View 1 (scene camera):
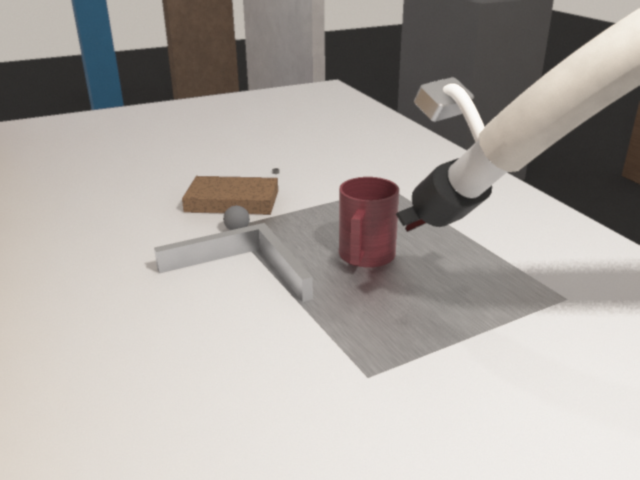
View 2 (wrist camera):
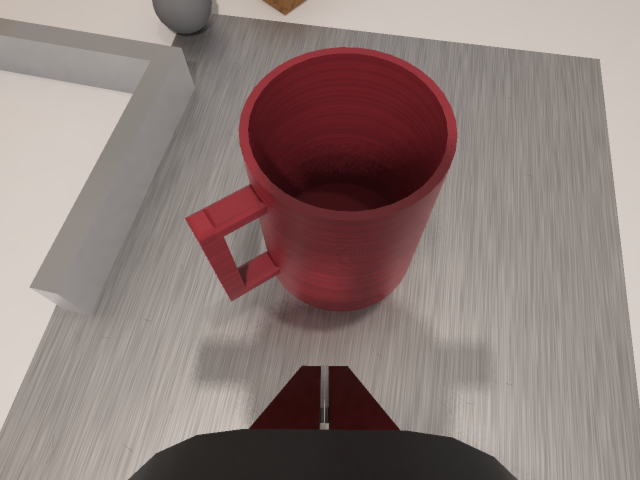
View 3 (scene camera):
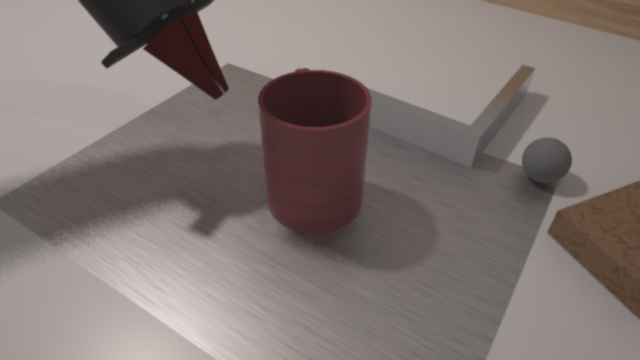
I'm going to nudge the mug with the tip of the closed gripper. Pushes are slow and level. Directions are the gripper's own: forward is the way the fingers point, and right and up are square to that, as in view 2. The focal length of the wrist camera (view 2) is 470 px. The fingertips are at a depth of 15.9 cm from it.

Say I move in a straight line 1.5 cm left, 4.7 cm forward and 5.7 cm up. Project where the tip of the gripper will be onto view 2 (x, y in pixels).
(289, 187)

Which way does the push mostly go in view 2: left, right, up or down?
up

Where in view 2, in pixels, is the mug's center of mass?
(331, 209)

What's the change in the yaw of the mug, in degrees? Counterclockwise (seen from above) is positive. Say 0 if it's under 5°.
-15

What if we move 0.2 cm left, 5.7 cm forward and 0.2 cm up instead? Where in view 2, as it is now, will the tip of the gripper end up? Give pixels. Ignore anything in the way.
(320, 304)

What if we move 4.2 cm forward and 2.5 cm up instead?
(325, 264)
